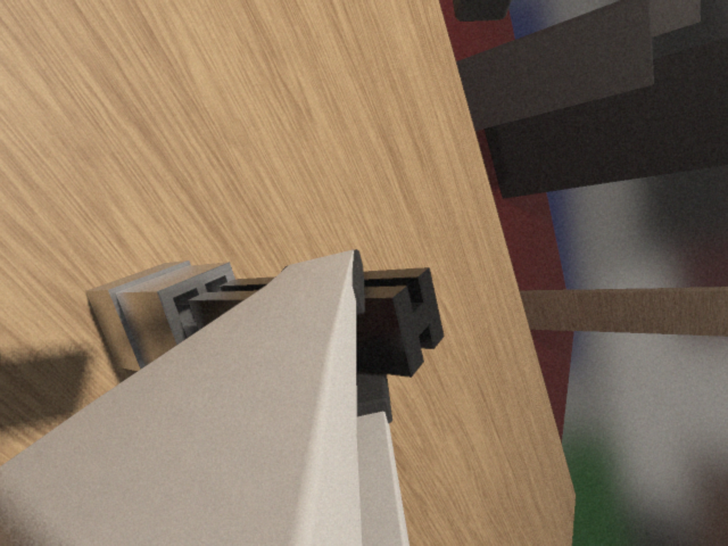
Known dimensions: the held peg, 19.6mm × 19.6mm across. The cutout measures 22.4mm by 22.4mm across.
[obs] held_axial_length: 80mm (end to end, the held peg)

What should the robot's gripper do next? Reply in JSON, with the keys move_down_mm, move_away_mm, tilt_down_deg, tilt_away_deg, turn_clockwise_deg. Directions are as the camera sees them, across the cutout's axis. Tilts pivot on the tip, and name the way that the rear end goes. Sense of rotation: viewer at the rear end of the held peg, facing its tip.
{"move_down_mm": -0.1, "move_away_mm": 0.2, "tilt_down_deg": 0, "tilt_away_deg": 0, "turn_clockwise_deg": 0}
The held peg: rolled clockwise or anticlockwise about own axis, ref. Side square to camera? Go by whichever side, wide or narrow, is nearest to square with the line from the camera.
anticlockwise
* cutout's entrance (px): (210, 314)
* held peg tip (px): (220, 314)
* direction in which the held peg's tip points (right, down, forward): [-0.81, 0.07, 0.59]
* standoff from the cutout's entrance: 6.4 mm
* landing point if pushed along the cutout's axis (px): (210, 314)
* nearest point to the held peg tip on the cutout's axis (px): (221, 314)
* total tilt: 0.1°
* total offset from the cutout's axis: 0.2 mm
